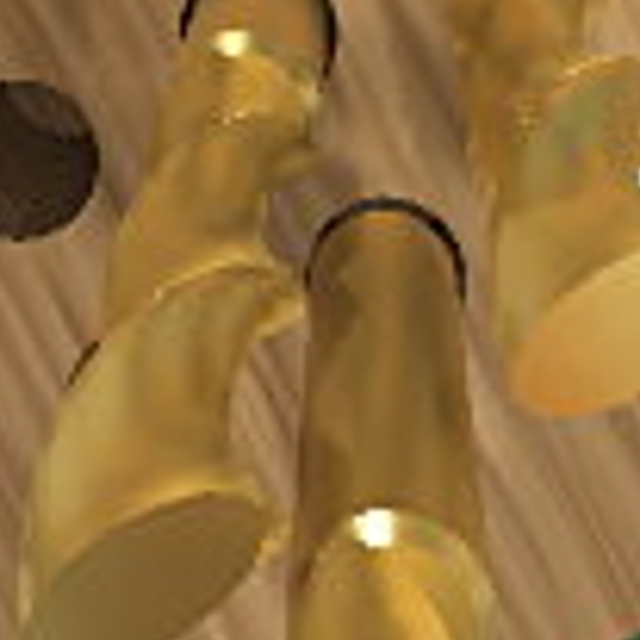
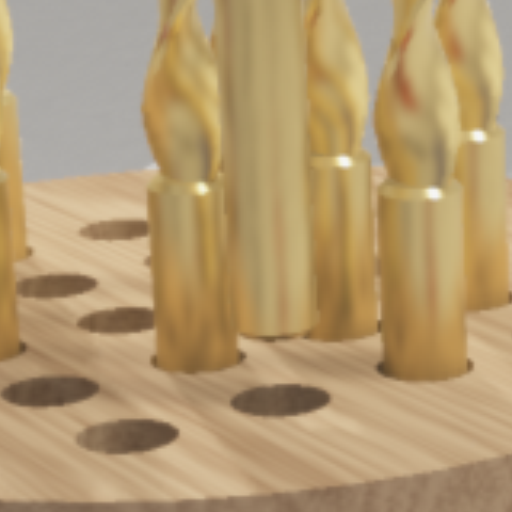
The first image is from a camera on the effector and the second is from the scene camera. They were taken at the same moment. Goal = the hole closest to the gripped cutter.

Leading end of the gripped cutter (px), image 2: (274, 331)
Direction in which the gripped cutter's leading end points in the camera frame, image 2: [0.05, 0.97, 0.24]
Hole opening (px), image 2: (280, 400)
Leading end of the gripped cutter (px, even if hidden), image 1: (383, 280)
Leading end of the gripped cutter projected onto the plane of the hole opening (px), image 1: (382, 245)
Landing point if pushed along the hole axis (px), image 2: (277, 393)
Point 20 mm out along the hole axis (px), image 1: (388, 387)
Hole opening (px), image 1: (385, 278)
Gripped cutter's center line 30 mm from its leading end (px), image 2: (261, 69)
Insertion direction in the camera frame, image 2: [0.04, 0.96, 0.26]
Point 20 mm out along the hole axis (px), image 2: (272, 228)
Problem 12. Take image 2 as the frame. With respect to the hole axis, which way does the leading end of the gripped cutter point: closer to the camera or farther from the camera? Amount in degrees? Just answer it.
Closer, 1 degree
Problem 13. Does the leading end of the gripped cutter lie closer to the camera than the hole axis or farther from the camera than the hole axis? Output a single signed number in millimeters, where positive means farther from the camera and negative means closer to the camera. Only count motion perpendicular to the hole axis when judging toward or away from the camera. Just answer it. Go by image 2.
+2.3
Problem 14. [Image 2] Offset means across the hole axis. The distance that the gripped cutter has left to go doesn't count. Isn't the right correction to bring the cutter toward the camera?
Yes
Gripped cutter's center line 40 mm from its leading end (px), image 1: (389, 536)
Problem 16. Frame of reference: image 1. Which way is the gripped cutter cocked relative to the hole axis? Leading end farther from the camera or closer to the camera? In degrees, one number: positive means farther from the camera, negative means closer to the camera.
+1
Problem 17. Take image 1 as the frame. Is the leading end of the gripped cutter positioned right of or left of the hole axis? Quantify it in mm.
Left, 0.2 mm
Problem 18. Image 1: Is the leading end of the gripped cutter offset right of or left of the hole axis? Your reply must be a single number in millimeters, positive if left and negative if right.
+0.2
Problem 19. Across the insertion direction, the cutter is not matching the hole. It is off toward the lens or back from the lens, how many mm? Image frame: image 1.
Toward the lens, 2.3 mm.
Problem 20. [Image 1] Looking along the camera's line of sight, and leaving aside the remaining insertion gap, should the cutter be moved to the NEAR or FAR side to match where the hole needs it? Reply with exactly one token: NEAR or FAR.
FAR
